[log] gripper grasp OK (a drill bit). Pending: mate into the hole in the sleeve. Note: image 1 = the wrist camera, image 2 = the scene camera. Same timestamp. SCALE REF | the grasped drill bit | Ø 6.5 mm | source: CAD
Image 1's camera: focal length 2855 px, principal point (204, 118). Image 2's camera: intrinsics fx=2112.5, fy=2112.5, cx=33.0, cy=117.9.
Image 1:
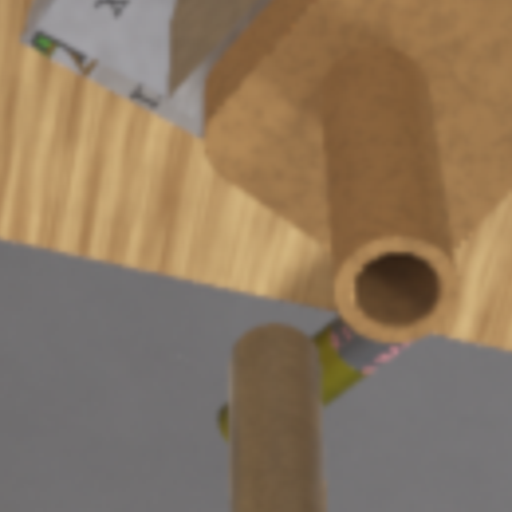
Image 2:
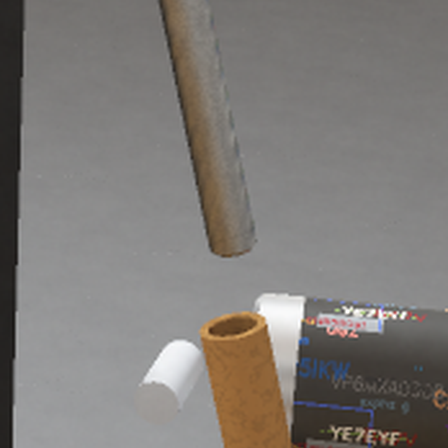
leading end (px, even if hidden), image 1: (274, 356)
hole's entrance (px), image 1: (396, 290)
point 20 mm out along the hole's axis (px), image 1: (413, 438)
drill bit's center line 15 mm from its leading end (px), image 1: (277, 478)
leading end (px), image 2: (234, 249)
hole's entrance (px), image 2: (232, 326)
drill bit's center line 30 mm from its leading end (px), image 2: (191, 40)
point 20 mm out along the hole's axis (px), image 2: (205, 195)
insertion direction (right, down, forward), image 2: [0.22, 0.94, 0.27]
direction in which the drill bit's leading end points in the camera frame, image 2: [0.21, 0.94, 0.27]
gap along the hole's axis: 15 mm
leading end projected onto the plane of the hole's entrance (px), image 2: (255, 350)
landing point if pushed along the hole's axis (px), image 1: (270, 249)

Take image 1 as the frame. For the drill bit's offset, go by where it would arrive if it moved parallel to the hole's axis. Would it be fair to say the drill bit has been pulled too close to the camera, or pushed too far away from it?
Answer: pulled
